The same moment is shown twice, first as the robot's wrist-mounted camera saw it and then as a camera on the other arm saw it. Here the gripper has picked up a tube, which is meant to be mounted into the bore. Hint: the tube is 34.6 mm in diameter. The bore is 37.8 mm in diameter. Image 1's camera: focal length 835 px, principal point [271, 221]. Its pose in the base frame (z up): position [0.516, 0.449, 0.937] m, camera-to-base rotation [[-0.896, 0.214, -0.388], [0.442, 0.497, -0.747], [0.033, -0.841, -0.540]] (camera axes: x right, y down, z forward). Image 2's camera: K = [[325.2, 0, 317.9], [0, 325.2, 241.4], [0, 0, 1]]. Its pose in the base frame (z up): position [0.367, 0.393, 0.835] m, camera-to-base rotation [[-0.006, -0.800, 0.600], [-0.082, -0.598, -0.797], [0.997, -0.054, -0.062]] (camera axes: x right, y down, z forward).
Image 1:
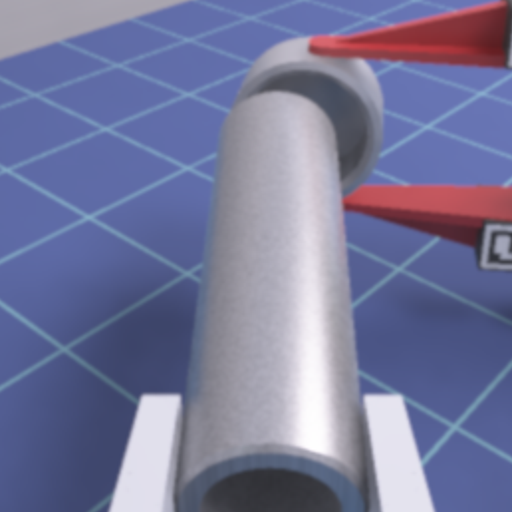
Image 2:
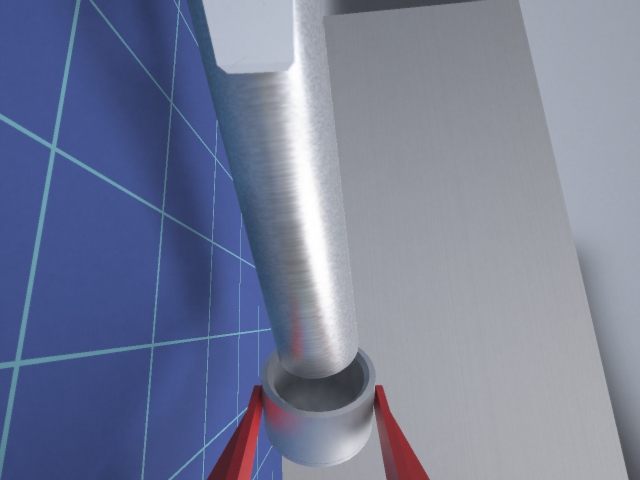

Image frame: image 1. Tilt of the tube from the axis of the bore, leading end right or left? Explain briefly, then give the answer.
Leading end at [277, 144]
50 mm back along its center line: [275, 250]
If it were straight, that would be at [253, 226]
The difference has a component of 27.1 px right
At about 4.11 px/mm, that's 27.1 / 4.11 = 6.6 mm
Its rear end leans asin(6.6 / 50) = 8° that way, so its leading end points left
Answer: Left
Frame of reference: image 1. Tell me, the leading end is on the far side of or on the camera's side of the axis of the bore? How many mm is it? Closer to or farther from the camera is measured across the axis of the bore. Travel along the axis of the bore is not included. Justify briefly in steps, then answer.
Image 1: leading end at [277, 144], bore at [304, 137]
Image 2: leading end at [317, 345], bore at [318, 369]
Let g be the gap along the axis, d the offset away from image 1's camera, and s the offset to the right in image 1
s ≈ -7.2 mm
In image 1 it looks 3.9 mm out along the axis: 0.39 g + 0.92 d + 0.03 s = 3.9
In image 2 it looks 9.7 mm out along the axis: 0.75 g + 0.14 d - 0.65 s = 9.7
Solving: g = 6.4 mm, d = 1.8 mm
Answer: 1.8 mm to the far side
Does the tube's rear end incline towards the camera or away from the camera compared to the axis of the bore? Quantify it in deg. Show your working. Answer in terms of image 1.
Leading end at [277, 144]
50 mm back along its center line: [275, 250]
If it were straight, that would be at [253, 226]
The difference has a component of 19.6 px away from the camera
At about 3.56 px/mm, that's 19.6 / 3.56 = 5.5 mm
Its rear end leans asin(5.5 / 50) = 6° that way, so its leading end points towards the camera
Answer: 6° away
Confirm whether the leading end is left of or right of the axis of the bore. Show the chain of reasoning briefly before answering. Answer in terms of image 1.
Leading end at [277, 144], bore at [304, 137]
Gap along the axis ≈ 6.4 mm
Pushed straight in, it lands at [279, 136]
Its miss has a component of 24.1 px left
Scale that way ≈ 3.34 px/mm
Offset = 24.1 / 3.34 = 7.2 mm
Answer: Left
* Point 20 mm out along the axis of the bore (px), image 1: [298, 164]
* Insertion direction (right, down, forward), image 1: [0.12, -0.47, 0.87]
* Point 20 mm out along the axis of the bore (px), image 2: [318, 328]
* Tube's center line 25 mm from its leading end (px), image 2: [309, 297]
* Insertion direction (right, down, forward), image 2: [0.00, 0.94, 0.34]
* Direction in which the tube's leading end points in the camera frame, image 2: [0.14, 0.89, 0.43]
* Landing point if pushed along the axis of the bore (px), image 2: [317, 357]
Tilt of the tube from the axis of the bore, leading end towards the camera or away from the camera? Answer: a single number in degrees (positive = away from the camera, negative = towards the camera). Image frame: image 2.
6
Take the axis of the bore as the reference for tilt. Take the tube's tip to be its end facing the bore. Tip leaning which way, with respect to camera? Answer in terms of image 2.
Away from the camera.
